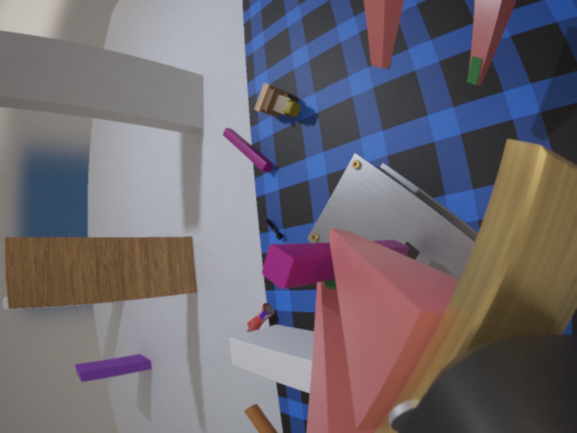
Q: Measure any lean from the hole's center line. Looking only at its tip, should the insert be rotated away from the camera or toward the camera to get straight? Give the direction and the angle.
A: Toward the camera, 2°
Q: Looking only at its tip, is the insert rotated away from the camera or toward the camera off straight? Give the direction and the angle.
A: Away from the camera, 2°
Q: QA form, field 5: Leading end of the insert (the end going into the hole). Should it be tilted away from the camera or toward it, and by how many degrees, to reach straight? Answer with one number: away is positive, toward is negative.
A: -2°
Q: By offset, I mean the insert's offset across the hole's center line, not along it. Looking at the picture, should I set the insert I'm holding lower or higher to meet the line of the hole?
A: lower
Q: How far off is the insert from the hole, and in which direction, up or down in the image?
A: 2.1 mm up
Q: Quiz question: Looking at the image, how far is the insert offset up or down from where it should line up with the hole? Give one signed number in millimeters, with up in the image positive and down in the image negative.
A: +2.1 mm
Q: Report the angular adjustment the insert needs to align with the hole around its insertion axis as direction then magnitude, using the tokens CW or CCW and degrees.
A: CW 14
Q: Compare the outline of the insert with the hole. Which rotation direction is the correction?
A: Clockwise
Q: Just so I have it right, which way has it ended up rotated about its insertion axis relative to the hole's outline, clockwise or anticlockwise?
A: Anticlockwise
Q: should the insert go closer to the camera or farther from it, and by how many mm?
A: farther from the camera, 2.3 mm
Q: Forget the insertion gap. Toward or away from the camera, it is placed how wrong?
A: Too much toward the camera
